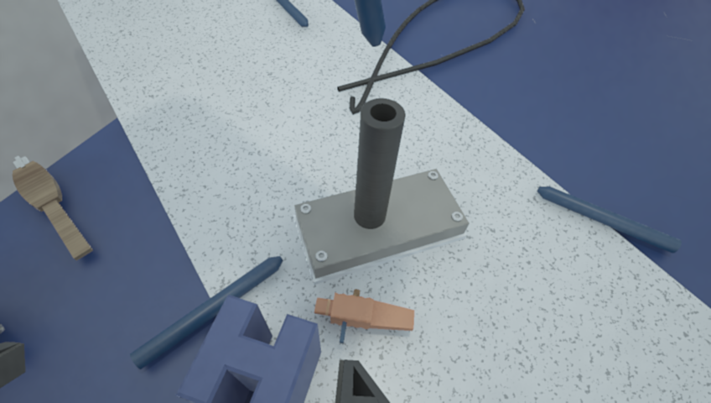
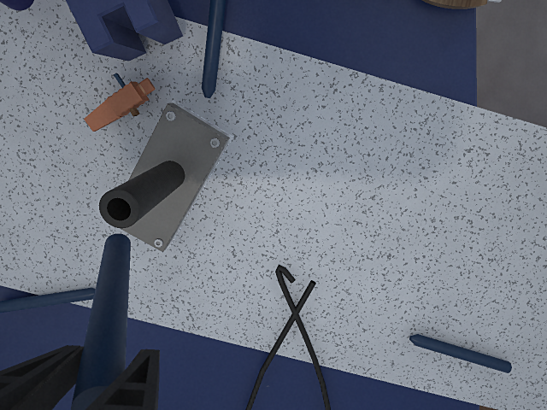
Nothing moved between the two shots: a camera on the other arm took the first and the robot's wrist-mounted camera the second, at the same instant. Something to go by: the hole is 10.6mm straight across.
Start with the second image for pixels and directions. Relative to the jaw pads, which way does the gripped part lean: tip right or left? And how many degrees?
21 degrees left
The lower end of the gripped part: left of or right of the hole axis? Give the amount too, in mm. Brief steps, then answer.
Tip at x=118, y=239, hole at x=118, y=209
Gap along the axis ≈ 23.1 mm
Pushed straight in, it lands at x=141, y=219
Its miss has a component of 21.3 px right
Scale that way ≈ 2.23 px/mm
Offset = 21.3 / 2.23 = 9.6 mm
Answer: 9.6 mm right
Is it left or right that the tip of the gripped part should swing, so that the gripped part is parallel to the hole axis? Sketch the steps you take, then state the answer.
Tip at x=118, y=239
50 mm back along its center line: x=109, y=311
If it were straight, that would be at x=31, y=312
The difference has a component of 69.2 px right
At about 3.81 px/mm, that's 69.2 / 3.81 = 18.2 mm
Its rear end leans asin(18.2 / 50) = 21° that way, so its tip points left
Answer: Right
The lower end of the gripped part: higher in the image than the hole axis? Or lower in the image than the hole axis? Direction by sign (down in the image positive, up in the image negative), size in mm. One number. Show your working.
Tip at x=118, y=239, hole at x=118, y=209
Gap along the axis ≈ 23.1 mm
Pushed straight in, it lands at x=141, y=219
Its miss has a component of 10.3 px down in the image
Scale that way ≈ 2.15 px/mm
Offset = 10.3 / 2.15 = 4.8 mm
Answer: +4.8
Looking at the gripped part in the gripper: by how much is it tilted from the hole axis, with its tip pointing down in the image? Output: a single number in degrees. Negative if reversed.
-2
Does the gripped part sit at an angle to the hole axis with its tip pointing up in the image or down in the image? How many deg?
2 degrees up
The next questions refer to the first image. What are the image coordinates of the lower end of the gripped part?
x=376, y=45
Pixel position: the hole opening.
x=383, y=112
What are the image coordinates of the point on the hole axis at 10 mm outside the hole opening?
x=385, y=92
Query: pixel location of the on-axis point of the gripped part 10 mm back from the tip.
x=370, y=16
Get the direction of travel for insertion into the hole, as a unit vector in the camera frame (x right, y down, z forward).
[-0.04, 0.57, 0.82]
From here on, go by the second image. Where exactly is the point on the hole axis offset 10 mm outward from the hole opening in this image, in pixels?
x=108, y=216
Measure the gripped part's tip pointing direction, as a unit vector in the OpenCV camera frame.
[-0.34, -0.30, 0.89]
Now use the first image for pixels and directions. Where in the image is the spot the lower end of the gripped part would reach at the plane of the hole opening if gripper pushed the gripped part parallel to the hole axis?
x=371, y=95
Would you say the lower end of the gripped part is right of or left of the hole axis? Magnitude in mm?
5.4 mm left
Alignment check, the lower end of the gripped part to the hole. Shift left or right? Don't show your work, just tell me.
Right
